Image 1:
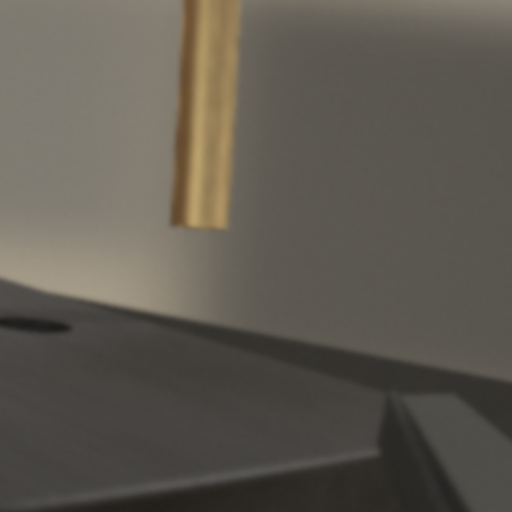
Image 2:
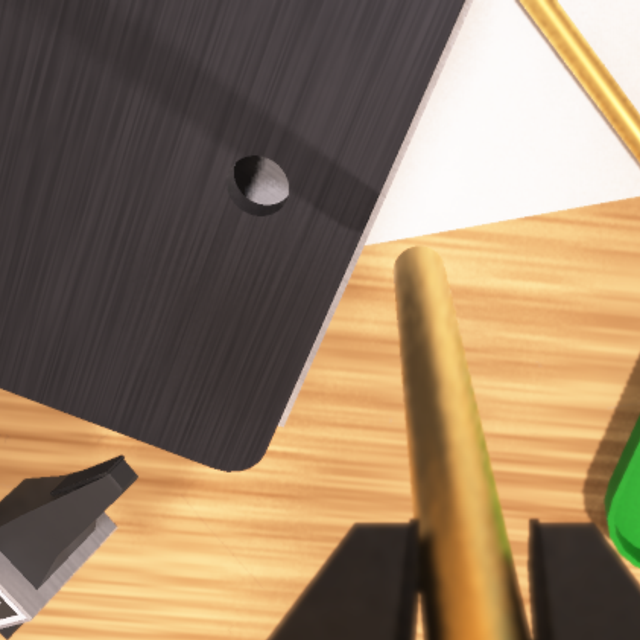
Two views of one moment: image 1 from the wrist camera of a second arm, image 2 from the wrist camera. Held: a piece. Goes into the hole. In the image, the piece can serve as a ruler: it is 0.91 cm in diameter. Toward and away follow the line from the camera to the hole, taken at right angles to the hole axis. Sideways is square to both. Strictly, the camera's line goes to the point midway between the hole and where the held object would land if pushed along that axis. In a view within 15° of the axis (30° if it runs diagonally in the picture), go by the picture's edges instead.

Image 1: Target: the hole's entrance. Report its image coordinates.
(31, 324)

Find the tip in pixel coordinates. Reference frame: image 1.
(199, 227)

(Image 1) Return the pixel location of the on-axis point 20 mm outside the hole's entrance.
(44, 178)

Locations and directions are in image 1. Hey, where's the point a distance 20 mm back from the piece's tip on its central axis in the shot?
(206, 98)

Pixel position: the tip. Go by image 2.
(419, 271)

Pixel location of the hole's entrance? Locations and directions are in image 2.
(257, 186)

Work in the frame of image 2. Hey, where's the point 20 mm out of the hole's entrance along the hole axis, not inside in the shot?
(235, 225)

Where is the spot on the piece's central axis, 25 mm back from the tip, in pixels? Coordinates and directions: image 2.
(427, 322)

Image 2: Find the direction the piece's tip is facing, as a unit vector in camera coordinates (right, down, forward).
[-0.10, -0.43, 0.90]

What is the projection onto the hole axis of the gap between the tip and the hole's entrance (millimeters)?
13.7

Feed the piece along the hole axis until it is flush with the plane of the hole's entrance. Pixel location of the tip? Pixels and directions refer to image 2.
(422, 242)

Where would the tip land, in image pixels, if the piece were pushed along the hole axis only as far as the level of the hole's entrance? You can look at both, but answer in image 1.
(189, 315)

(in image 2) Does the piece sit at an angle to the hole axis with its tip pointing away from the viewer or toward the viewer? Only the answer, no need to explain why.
away

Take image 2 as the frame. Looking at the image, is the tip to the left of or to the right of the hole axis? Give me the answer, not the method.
right

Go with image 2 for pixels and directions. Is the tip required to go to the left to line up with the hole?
yes

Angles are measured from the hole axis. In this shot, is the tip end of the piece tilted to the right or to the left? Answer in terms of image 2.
It's tilted to the left.

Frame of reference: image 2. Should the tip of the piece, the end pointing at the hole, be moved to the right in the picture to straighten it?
Yes

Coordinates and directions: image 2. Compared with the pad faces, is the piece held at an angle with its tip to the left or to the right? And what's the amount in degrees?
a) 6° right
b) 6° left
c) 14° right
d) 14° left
b

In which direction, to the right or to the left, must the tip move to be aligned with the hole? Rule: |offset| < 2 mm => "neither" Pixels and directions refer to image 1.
left
